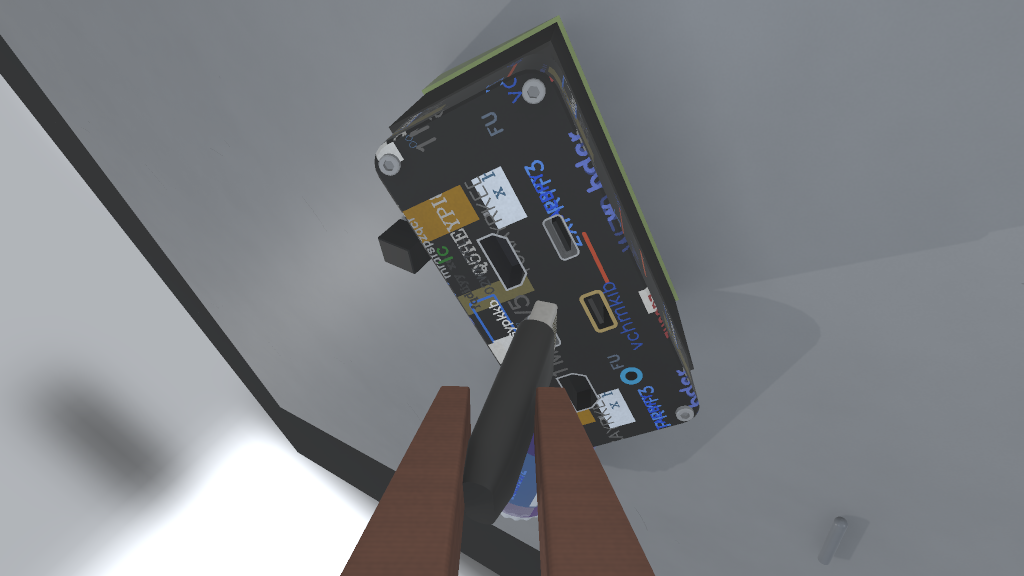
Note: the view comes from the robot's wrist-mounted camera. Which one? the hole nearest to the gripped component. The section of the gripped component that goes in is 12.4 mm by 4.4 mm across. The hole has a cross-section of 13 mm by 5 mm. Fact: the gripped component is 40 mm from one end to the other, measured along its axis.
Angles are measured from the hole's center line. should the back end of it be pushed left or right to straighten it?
right

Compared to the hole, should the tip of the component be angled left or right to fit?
Left.

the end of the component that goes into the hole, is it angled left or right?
right

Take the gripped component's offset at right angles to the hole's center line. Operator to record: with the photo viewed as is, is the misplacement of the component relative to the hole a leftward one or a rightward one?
Leftward

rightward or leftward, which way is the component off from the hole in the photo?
leftward

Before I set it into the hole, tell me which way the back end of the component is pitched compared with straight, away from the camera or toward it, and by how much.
Away from the camera by 9°

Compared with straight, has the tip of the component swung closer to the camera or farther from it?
closer

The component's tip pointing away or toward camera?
toward

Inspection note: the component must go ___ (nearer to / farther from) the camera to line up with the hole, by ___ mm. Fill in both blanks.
Farther from, 4 mm

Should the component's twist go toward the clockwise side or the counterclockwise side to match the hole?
counterclockwise

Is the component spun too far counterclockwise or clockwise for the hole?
Clockwise

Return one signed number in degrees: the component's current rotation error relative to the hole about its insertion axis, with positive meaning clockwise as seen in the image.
28
